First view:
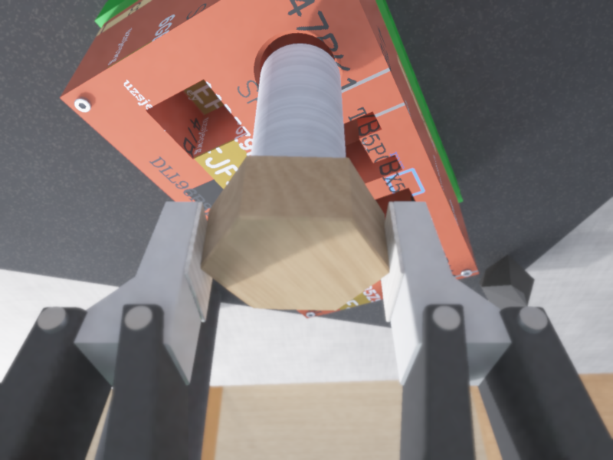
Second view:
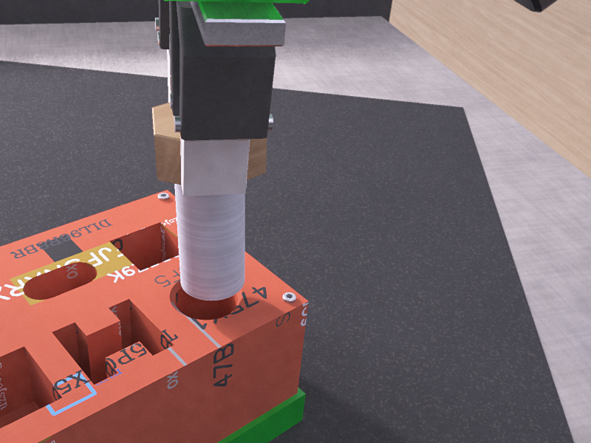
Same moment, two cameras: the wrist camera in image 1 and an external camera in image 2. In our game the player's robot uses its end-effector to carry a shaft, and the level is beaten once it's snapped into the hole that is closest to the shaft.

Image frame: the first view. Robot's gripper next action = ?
Tilt the shaft's back end 2° toward the camera, pivoting on its leading end. Shift the shaft 0.8 mm left and 2.3 mm away from the camera. Then guide it straight in.
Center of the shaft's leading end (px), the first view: [300, 81]
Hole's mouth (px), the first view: [298, 73]
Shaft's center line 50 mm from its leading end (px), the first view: [297, 202]
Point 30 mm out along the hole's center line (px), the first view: [296, 130]
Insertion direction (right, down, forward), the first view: [0.00, -0.77, 0.64]
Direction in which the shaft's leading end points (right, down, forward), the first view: [0.01, -0.79, 0.61]
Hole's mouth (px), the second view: [206, 295]
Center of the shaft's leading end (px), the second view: [212, 279]
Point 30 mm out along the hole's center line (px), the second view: [207, 234]
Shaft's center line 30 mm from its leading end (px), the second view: [210, 216]
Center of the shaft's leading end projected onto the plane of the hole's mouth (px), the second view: [212, 296]
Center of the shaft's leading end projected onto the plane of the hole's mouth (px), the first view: [300, 66]
